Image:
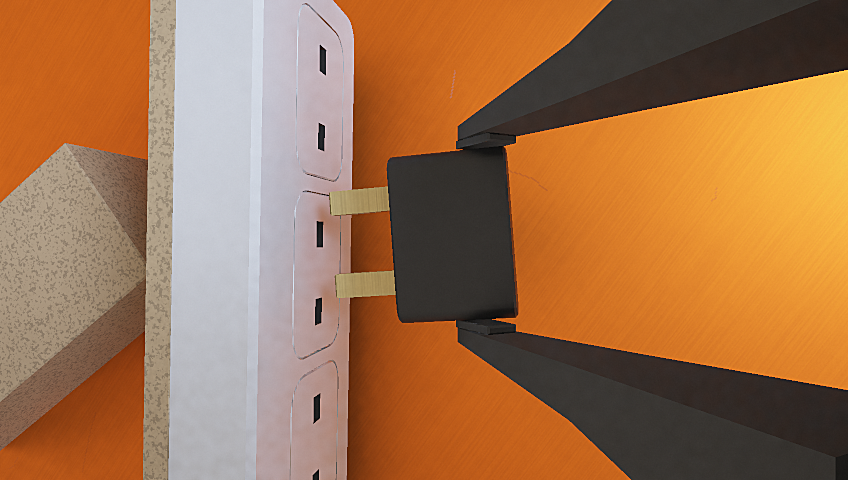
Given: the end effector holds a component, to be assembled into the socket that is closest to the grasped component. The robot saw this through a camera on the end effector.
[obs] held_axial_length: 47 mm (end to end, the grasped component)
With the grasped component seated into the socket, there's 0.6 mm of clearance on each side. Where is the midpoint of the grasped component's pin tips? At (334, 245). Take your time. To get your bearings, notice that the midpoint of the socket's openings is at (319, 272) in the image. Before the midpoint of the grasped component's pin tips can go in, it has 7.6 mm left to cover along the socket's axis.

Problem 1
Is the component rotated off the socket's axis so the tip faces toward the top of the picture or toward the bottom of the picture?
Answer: down
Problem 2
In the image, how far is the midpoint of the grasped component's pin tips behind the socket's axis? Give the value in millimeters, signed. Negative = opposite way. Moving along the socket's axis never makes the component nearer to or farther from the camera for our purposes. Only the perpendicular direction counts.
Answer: -9.2
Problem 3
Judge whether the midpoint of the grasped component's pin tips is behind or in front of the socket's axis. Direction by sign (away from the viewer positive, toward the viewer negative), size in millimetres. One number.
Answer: -9.2
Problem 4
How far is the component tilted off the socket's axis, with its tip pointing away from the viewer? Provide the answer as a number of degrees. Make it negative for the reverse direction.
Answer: 0
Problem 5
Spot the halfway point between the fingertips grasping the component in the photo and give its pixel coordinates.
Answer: (468, 234)
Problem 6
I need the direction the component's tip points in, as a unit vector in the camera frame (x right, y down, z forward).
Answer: [-0.98, 0.07, 0.19]
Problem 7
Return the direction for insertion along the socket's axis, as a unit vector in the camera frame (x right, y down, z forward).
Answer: [-0.98, -0.02, 0.19]
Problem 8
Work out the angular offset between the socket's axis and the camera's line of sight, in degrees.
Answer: 69
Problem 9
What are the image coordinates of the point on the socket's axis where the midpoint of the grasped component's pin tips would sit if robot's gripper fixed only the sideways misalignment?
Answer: (344, 273)
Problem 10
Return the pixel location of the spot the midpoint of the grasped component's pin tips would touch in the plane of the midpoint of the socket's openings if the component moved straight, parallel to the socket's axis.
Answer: (307, 244)
